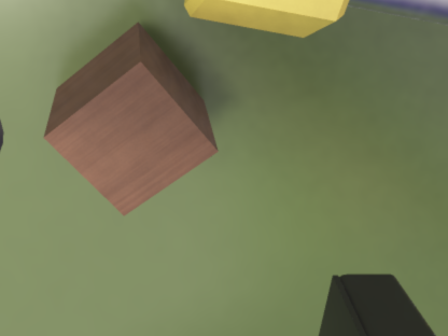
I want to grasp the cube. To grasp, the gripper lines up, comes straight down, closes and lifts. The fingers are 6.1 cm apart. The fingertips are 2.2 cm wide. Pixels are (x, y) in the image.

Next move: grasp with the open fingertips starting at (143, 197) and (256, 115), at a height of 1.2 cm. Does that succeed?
No.
